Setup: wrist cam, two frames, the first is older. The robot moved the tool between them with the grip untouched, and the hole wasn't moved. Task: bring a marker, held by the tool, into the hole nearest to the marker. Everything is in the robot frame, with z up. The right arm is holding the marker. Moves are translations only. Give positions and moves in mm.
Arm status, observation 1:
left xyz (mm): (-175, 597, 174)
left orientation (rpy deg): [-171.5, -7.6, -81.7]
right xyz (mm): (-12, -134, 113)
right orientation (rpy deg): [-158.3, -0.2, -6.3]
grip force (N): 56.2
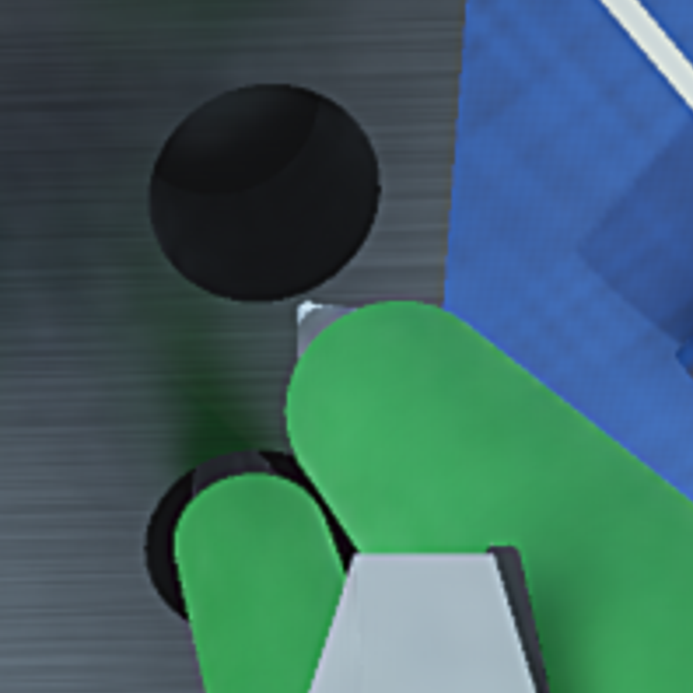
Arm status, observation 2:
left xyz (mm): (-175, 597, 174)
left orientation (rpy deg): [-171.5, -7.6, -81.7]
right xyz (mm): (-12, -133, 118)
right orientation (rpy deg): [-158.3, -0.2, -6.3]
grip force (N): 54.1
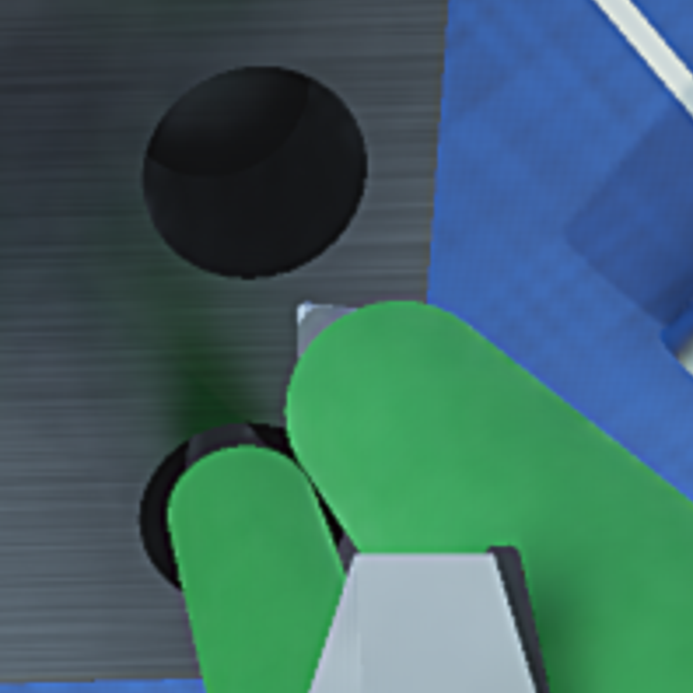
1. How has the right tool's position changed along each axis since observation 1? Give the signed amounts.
(0, 1, 5)
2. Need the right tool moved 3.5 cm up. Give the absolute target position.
(-12, -133, 153)
